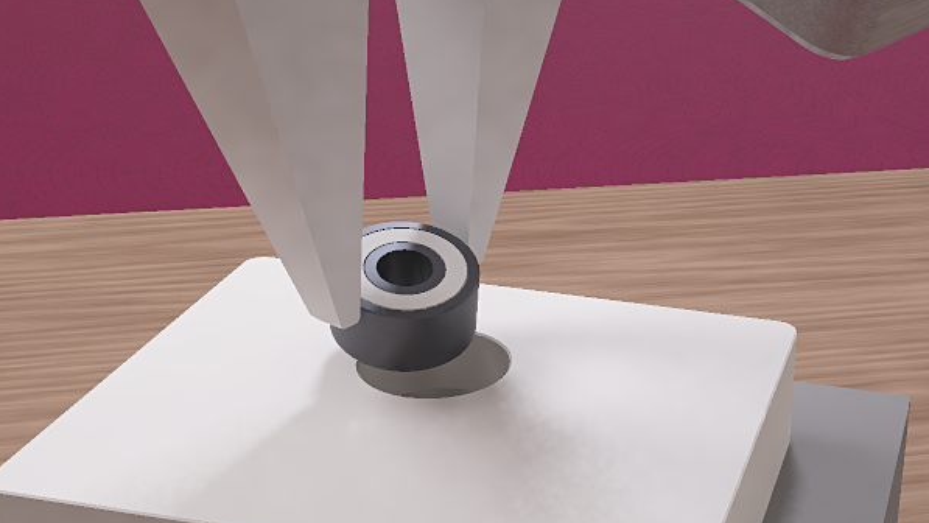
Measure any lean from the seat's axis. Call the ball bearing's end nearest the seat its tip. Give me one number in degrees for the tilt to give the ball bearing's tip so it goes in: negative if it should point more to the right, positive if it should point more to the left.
-4°
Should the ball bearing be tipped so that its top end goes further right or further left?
left
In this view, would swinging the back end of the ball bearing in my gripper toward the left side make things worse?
No
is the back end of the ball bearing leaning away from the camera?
no
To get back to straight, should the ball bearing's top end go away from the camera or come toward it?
Away
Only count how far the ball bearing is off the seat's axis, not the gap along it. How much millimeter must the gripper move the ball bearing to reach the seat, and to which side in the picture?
4.8 mm to the right
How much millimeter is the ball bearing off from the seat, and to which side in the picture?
4.8 mm to the left
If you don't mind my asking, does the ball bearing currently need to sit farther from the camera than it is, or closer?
closer
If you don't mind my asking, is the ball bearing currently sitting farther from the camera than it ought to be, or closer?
farther
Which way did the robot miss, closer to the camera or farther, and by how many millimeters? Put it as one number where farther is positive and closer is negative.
+4.7 mm
